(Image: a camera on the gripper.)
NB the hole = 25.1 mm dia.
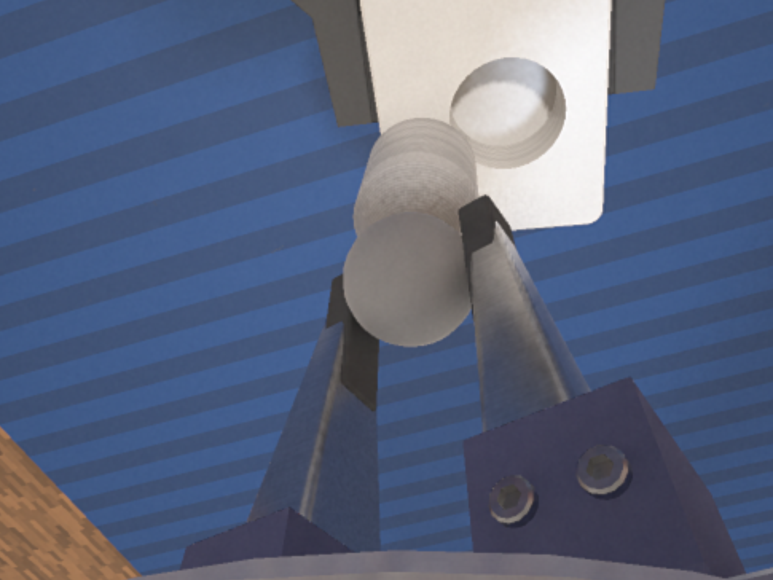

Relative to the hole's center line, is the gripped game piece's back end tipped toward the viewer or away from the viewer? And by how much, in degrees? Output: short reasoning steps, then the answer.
Leading end at [421, 169]
50 mm back along its center line: [408, 291]
If it were straight, that would be at [408, 291]
The difference has a component of 0.0 px away from the viewer
At about 5.12 px/mm, that's 0.0 / 5.12 = 0.0 mm
Its back end leans asin(0.0 / 50) = 0° that way
Answer: 0°
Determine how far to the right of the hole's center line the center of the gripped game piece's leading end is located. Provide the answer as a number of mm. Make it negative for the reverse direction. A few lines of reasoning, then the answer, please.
Leading end at [421, 169], hole at [506, 115]
Gap along the axis ≈ 1.0 mm
Pushed straight in, it lands at [421, 167]
Its miss has a component of 87.2 px to the left
Scale that way ≈ 4.47 px/mm
Offset = 87.2 / 4.47 = 19.5 mm
Answer: -19.5
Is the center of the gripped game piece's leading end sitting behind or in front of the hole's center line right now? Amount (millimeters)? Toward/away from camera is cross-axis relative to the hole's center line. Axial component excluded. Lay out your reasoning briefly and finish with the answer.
Leading end at [421, 169], hole at [506, 115]
Gap along the axis ≈ 1.0 mm
Pushed straight in, it lands at [421, 167]
Its miss has a component of 45.0 px away from the viewer
Scale that way ≈ 4.2 px/mm
Offset = 45.0 / 4.2 = 10.7 mm
Answer: Behind, 10.7 mm
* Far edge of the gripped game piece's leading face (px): [425, 214]
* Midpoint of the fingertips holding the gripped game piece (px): [417, 254]
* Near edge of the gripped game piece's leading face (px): [417, 119]
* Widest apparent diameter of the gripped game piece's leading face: 103 px
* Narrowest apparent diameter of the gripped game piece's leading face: 95 px
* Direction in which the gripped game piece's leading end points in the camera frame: [0.11, -0.52, 0.84]
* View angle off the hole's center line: 19°
